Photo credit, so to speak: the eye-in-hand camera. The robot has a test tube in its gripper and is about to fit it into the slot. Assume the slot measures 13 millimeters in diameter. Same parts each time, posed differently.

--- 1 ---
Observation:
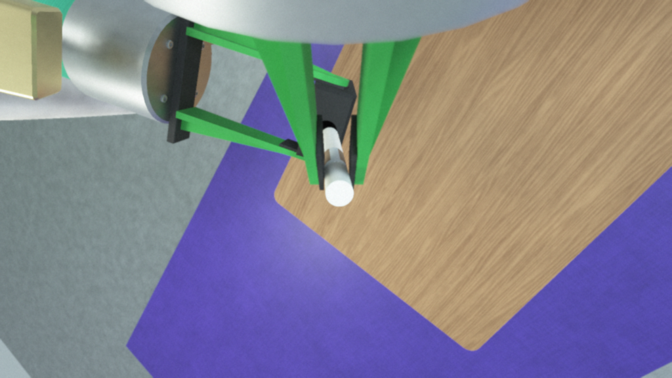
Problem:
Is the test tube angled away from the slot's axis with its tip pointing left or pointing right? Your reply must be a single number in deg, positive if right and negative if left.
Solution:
-3
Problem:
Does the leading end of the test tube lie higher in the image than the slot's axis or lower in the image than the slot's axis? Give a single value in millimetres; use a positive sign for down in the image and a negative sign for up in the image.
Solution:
0.0
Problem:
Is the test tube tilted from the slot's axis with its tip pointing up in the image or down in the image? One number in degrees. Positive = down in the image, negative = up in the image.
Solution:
2
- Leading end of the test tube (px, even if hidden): (329, 135)
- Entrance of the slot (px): (326, 131)
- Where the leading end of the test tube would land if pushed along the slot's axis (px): (329, 130)

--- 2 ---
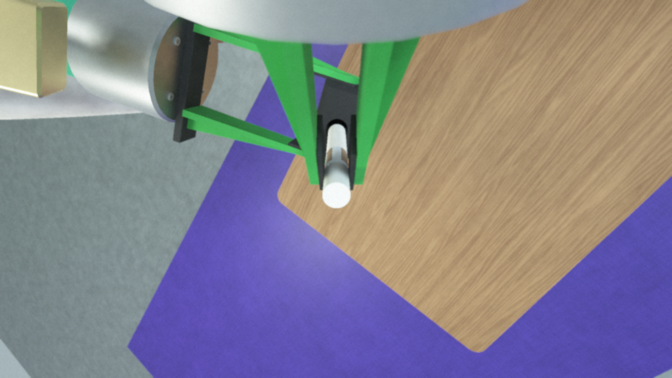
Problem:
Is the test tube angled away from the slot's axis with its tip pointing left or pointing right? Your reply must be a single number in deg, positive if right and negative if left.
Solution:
0
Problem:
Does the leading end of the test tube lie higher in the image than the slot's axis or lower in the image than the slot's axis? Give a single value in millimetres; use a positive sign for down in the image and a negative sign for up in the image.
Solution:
0.0
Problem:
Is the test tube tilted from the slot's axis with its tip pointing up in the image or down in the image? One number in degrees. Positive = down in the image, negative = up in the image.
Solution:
0
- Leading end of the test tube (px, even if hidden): (336, 132)
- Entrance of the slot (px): (336, 129)
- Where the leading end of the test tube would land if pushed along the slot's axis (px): (336, 129)

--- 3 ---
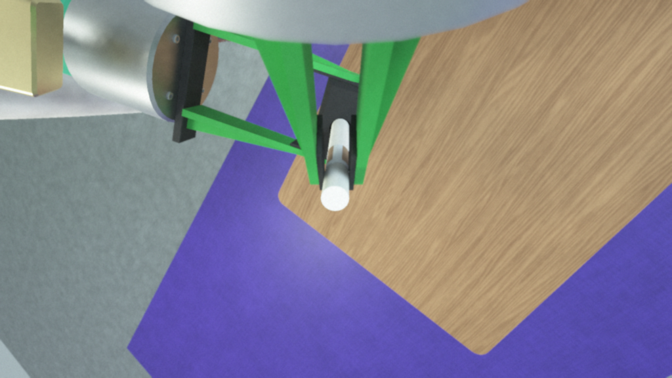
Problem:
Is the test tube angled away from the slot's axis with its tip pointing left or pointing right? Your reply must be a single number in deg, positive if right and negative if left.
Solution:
2
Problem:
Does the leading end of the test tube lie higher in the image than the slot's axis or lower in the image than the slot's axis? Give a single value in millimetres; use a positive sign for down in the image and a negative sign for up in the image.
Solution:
-1.9
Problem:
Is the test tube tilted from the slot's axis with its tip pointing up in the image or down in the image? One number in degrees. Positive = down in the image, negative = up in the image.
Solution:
-3
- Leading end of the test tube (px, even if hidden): (340, 126)
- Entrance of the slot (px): (340, 129)
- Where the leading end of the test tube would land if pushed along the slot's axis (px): (340, 126)

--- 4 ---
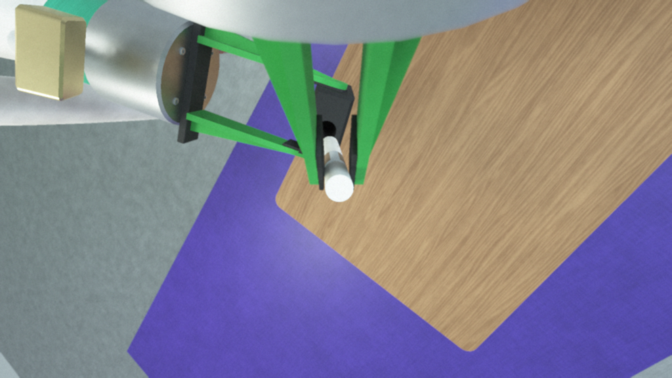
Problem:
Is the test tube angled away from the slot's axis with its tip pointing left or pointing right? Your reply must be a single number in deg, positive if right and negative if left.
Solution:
-3
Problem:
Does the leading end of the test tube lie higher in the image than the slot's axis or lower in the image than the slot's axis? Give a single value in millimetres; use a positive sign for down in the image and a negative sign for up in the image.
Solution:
1.7
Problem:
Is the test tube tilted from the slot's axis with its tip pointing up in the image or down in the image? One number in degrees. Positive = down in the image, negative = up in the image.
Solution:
5
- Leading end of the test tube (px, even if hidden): (329, 144)
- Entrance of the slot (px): (326, 130)
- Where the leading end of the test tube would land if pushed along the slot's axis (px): (330, 133)

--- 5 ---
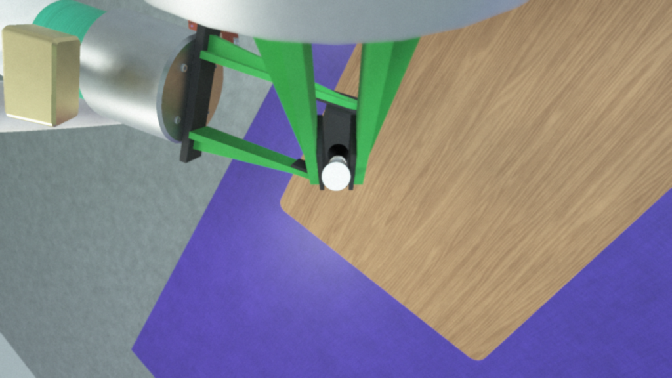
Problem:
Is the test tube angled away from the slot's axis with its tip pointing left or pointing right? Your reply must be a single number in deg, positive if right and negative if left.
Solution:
0
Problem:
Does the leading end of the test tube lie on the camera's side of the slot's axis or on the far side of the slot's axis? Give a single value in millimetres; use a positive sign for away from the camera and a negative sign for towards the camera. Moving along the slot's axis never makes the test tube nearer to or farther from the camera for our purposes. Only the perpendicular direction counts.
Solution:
3.1
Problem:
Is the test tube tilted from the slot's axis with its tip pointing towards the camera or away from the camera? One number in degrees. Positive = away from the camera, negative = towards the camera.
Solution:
17
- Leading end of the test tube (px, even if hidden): (337, 164)
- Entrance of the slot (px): (338, 153)
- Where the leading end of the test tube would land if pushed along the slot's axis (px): (338, 158)

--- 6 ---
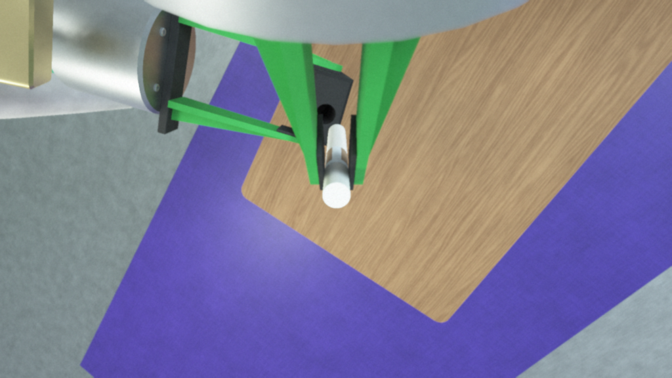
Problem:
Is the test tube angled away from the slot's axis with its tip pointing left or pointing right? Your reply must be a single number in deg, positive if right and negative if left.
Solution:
9
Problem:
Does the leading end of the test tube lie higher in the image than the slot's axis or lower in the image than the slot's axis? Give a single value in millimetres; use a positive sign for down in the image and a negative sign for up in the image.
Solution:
4.8
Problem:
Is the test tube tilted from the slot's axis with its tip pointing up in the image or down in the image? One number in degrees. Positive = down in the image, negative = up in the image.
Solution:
0
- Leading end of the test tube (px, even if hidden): (336, 132)
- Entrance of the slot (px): (325, 114)
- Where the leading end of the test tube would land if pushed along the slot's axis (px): (330, 121)
